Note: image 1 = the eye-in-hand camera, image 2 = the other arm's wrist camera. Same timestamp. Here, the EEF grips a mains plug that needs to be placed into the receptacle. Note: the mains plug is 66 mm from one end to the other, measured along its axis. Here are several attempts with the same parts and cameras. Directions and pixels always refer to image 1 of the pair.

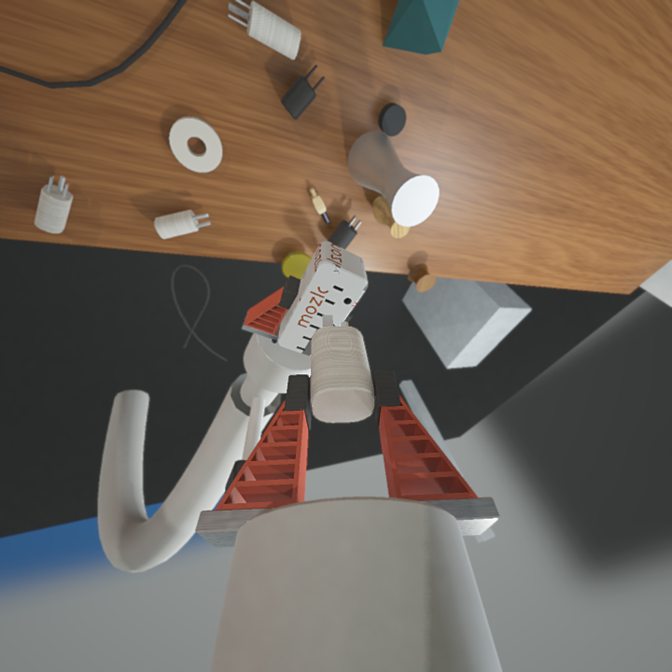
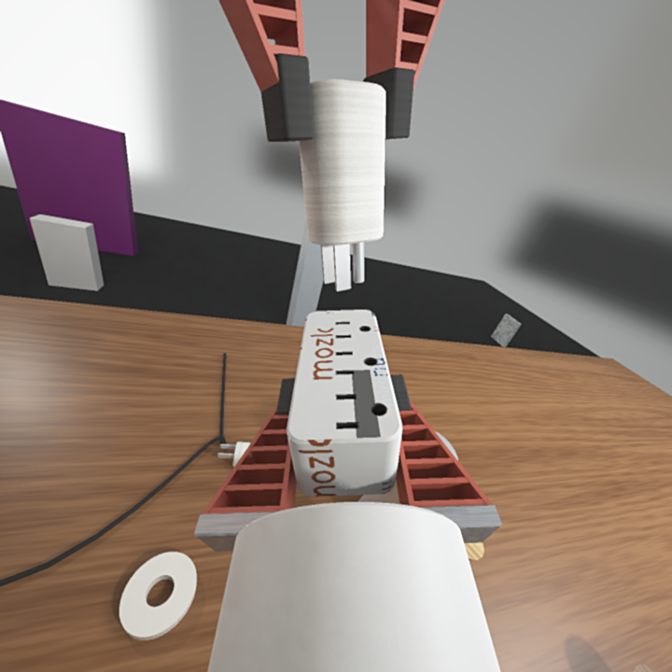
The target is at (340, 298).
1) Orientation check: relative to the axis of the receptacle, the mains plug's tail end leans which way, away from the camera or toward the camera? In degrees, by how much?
toward, 6°
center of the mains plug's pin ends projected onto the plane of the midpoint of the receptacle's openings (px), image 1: (334, 300)
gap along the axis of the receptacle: 26 mm

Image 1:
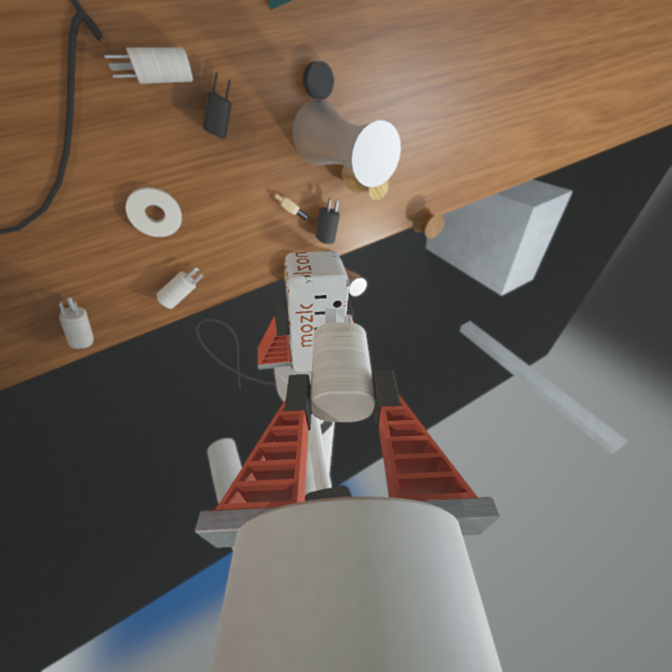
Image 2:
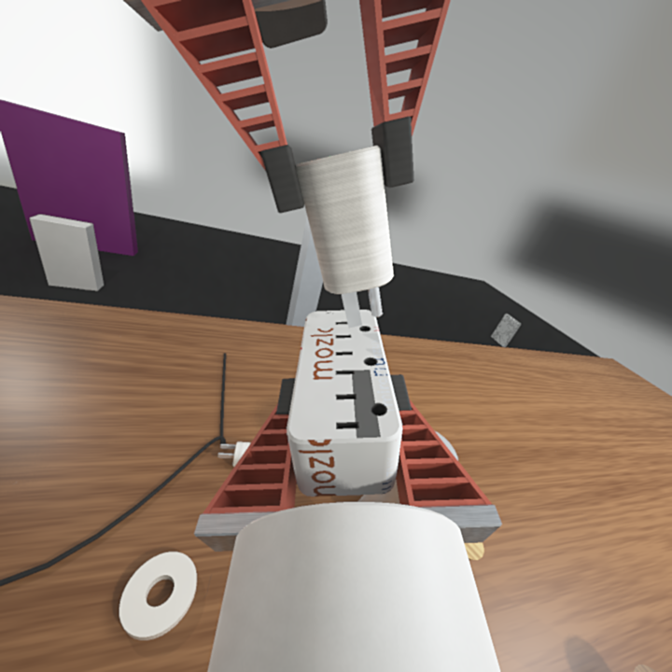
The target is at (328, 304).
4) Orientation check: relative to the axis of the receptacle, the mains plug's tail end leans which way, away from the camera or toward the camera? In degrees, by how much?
toward, 3°
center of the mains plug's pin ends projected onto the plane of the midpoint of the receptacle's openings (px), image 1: (336, 308)
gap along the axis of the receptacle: 9 mm

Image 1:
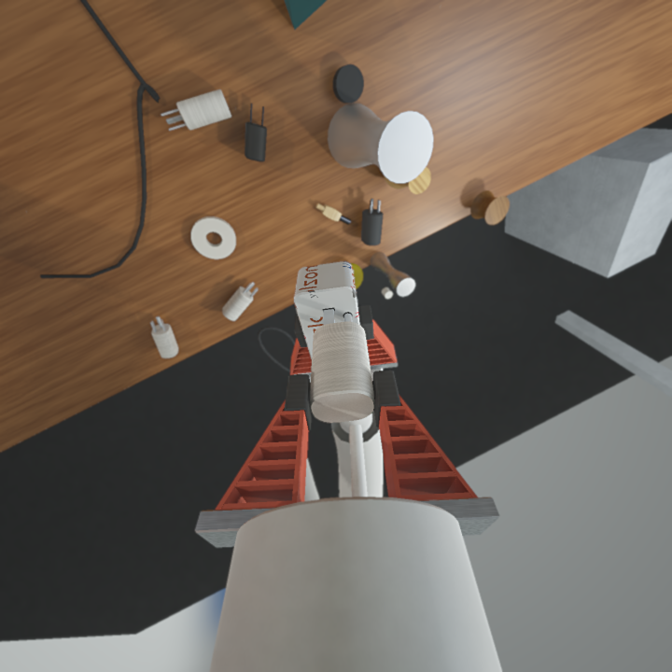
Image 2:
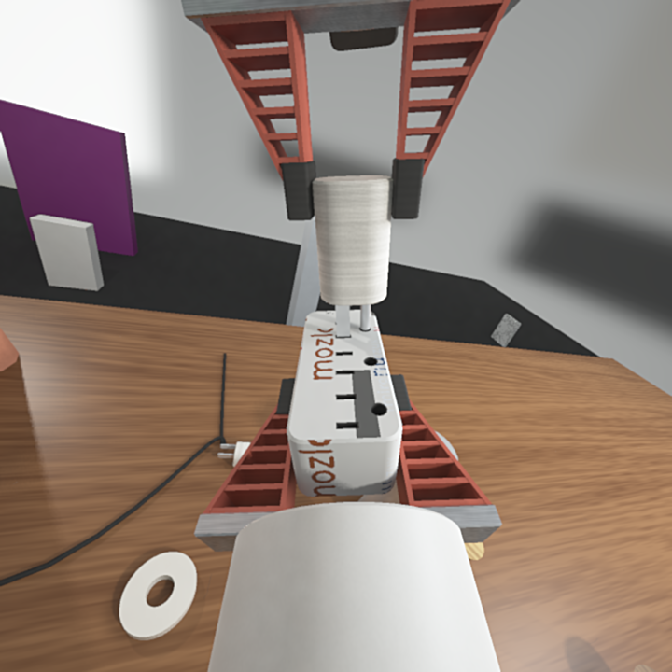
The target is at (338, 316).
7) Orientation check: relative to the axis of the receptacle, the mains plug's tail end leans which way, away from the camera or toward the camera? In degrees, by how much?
0°
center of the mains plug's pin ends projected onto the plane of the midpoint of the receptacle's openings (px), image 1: (338, 316)
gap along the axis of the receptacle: 0 mm

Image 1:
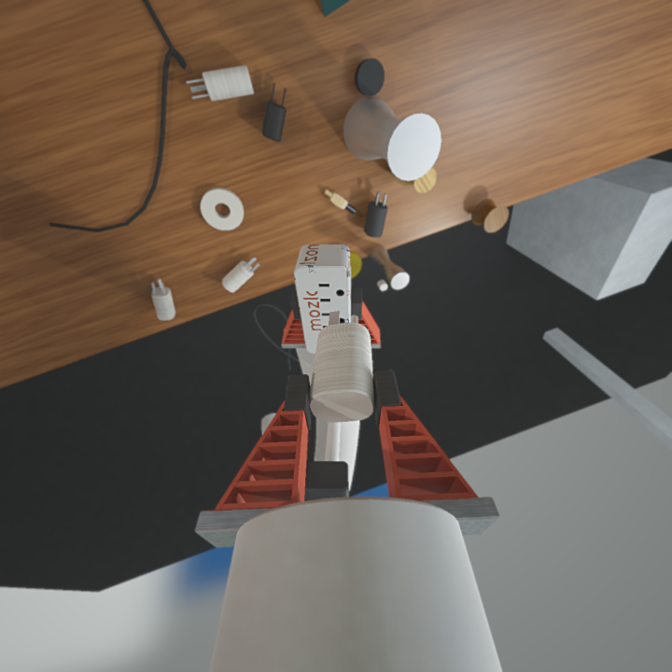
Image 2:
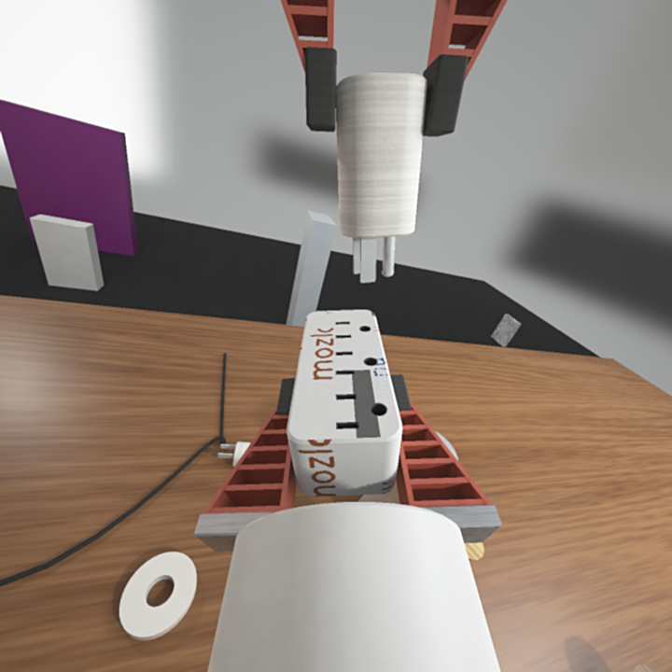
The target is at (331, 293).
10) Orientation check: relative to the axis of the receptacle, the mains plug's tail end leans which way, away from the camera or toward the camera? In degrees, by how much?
toward, 3°
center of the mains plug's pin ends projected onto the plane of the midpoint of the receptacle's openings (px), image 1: (345, 293)
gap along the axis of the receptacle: 28 mm
